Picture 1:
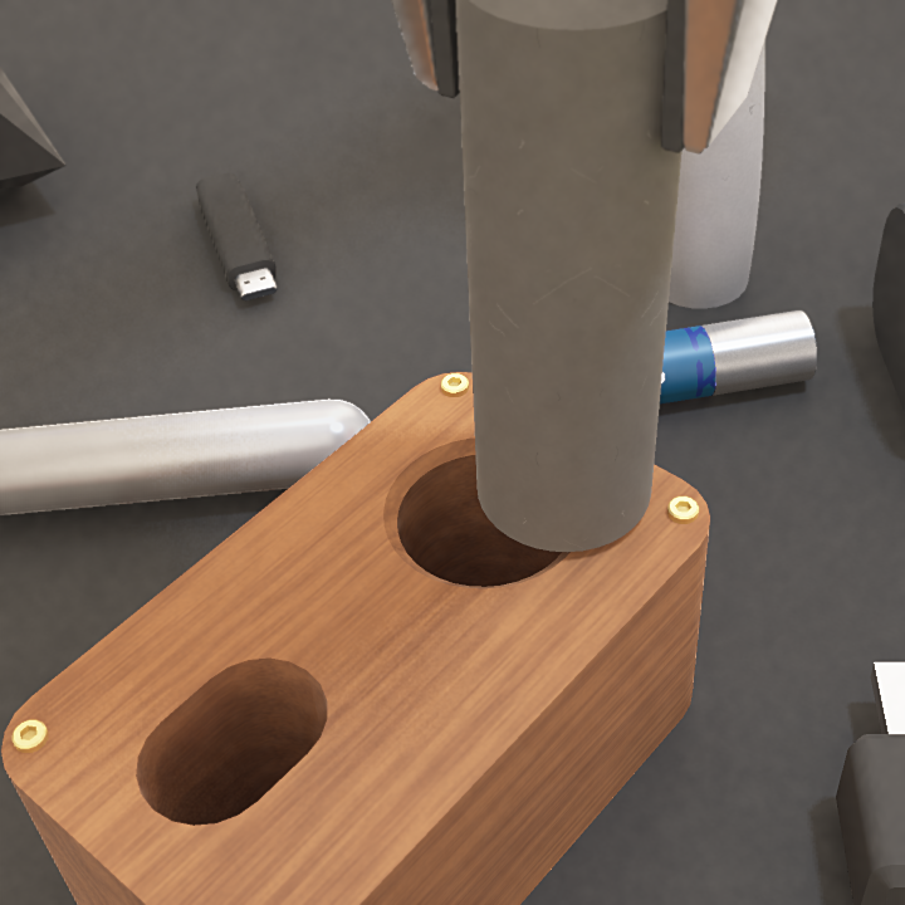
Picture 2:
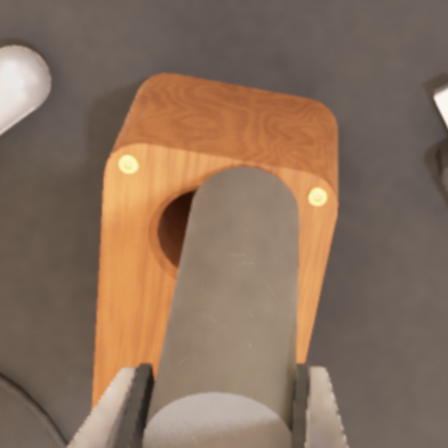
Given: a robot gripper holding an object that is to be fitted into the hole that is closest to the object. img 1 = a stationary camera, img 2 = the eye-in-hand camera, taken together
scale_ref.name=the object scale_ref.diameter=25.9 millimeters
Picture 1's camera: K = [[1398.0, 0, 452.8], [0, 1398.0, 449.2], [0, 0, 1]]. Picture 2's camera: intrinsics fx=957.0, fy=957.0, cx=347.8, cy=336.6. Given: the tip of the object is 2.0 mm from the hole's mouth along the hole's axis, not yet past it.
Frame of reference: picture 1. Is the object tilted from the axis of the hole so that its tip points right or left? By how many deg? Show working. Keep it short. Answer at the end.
Tip at [563, 485]
50 mm back along its center line: [570, 209]
If it were straight, that would be at [561, 207]
The difference has a component of 8.3 px right
At about 8.15 px/mm, that's 8.3 / 8.15 = 1.0 mm
Its tail end leans asin(1.0 / 50) = 1° that way, so its tip points left
Final answer: Left, 1 degree
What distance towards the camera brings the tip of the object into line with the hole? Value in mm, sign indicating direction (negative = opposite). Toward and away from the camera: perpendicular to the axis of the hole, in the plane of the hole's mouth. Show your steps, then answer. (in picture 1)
Picture 1: tip at [563, 485], hole at [485, 508]
Picture 2: tip at [245, 215], hole at [211, 240]
Let g be the gap along the axis, d the offset away from picture 1's camera, and s the offset to the right in picture 1
s ≈ 11.8 mm
In picture 1 it looks 2.7 mm out along the axis: 0.67 g + 0.74 d - 0.03 s = 2.7
In picture 2 it looks -7.5 mm out along the axis: 0.52 g - 0.61 d - 0.59 s = -7.5
Solving: g = 1.8 mm, d = 2.5 mm
Final answer: +2.5
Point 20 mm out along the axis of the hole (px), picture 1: [478, 411]
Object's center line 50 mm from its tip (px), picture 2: [231, 340]
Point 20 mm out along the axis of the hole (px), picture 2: [201, 285]
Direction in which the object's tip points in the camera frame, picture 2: [-0.03, -0.59, 0.80]
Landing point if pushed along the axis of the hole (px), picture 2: [246, 211]
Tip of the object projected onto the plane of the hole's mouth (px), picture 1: [564, 494]
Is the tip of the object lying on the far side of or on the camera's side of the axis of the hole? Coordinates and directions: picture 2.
Camera's side
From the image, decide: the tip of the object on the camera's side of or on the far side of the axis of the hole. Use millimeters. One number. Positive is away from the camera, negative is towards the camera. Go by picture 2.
-9.8
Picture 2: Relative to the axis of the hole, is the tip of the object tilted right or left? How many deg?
Left, 1 degree
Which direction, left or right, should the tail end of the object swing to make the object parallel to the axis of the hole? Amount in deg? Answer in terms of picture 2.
Left, 1 degree
